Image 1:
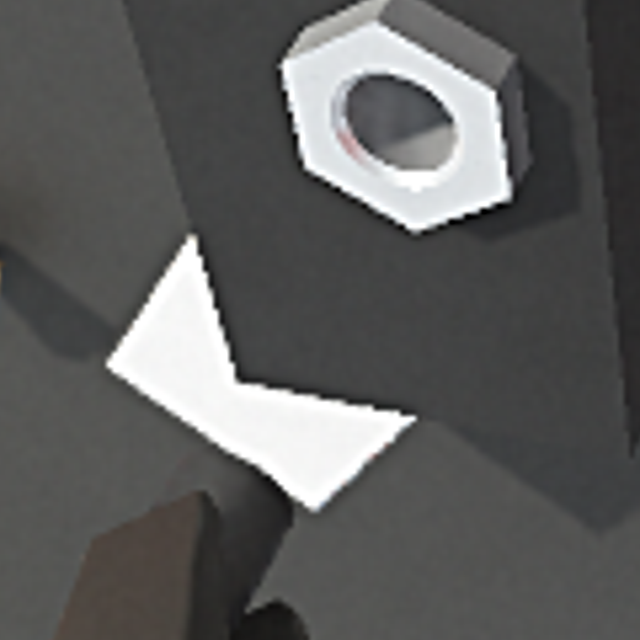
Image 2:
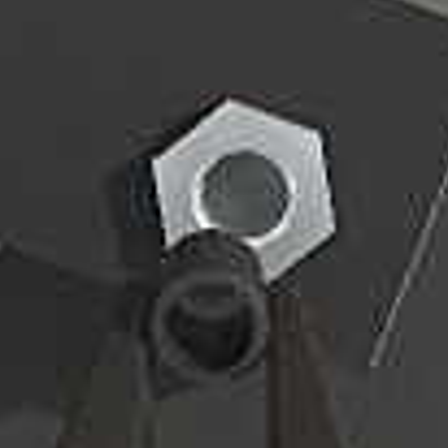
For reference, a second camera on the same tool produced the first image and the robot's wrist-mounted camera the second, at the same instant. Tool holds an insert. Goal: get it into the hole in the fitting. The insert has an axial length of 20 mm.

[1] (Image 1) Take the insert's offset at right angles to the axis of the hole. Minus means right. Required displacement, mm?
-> 4 mm
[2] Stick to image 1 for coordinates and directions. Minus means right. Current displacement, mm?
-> -4 mm
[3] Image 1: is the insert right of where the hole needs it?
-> yes
